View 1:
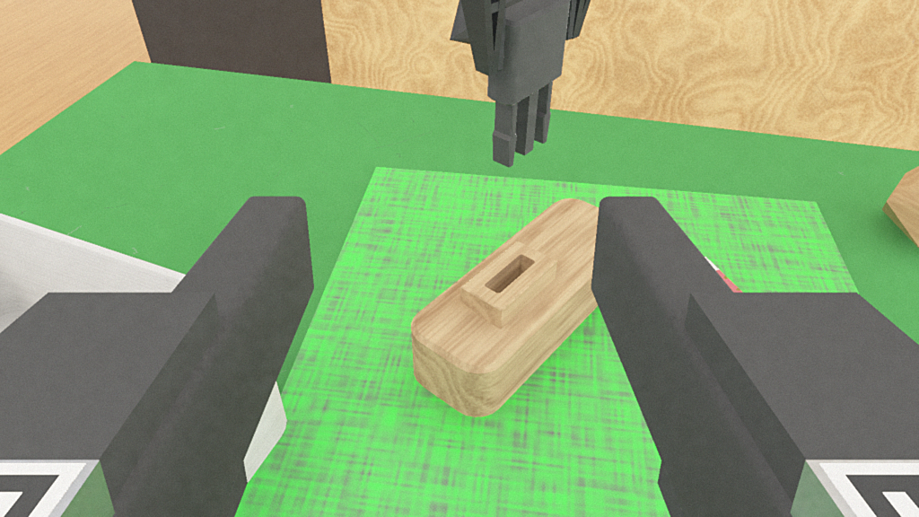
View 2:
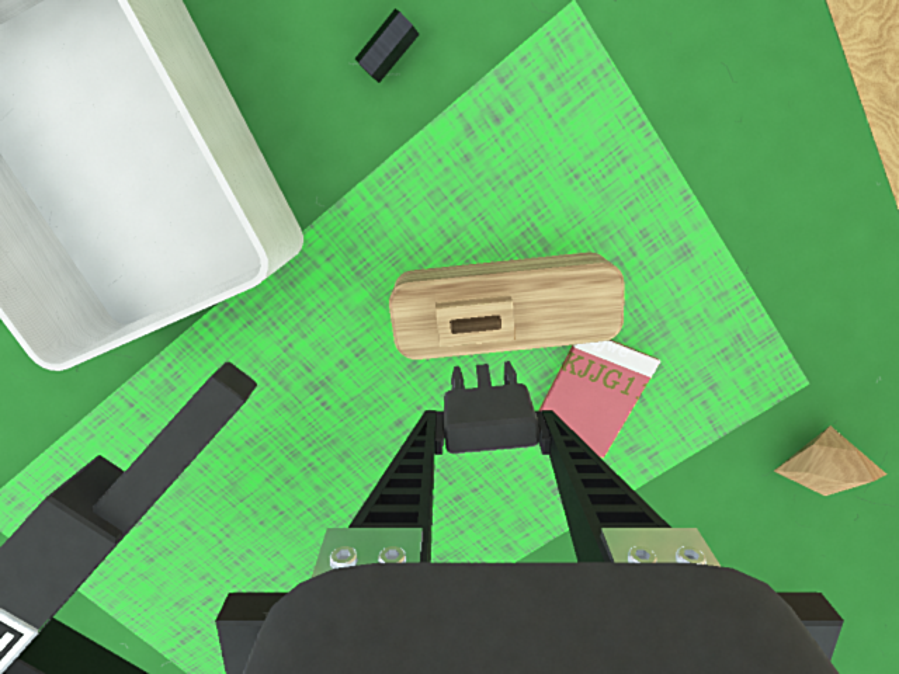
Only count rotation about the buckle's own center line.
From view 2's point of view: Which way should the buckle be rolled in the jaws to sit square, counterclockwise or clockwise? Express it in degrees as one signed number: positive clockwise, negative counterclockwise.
6

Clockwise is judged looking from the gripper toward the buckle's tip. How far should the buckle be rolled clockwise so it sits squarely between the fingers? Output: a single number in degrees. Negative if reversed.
6
